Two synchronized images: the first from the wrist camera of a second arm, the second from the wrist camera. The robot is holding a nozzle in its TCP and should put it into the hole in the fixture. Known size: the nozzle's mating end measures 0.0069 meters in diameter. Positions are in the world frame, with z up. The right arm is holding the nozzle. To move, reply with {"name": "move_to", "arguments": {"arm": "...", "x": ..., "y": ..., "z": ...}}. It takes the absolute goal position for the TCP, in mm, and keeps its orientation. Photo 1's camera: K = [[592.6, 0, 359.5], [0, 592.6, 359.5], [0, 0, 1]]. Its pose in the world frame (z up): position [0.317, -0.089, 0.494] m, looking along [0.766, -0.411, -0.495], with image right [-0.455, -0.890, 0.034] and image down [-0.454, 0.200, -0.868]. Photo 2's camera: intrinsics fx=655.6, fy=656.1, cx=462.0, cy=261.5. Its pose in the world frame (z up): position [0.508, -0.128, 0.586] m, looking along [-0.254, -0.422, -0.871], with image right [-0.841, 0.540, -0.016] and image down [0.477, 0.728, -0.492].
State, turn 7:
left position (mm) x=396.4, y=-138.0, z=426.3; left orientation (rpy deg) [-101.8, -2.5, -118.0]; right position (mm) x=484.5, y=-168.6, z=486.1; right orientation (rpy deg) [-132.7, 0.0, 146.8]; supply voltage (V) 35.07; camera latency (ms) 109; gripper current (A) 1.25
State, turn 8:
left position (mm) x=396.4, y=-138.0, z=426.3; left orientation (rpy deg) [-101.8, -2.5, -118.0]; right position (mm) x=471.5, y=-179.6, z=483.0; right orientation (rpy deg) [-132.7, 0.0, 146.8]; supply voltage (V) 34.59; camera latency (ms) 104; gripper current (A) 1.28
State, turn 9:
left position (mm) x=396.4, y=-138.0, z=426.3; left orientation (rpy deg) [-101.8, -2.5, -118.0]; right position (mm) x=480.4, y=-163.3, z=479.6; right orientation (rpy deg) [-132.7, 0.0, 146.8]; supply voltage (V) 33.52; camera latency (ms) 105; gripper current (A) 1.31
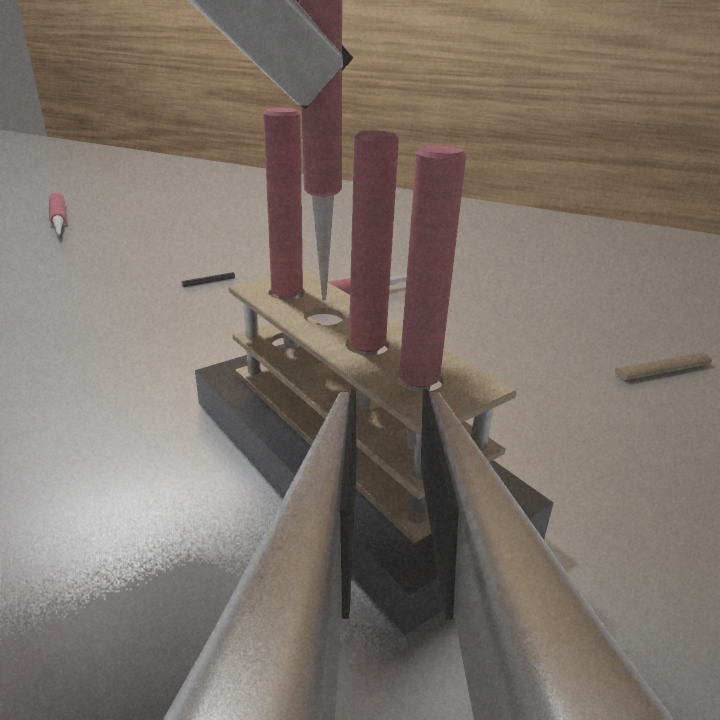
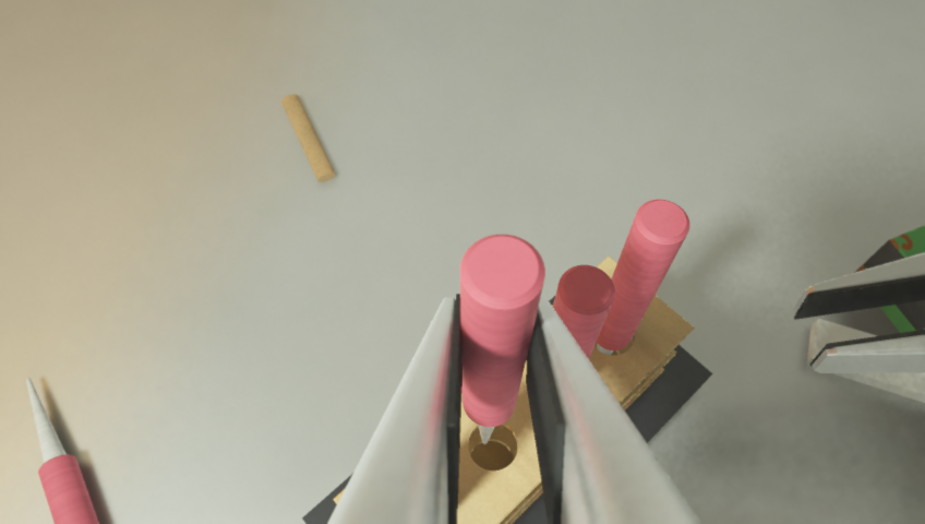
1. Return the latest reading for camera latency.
105 ms
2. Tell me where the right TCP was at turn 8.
x=471.5, y=-179.6, z=483.0
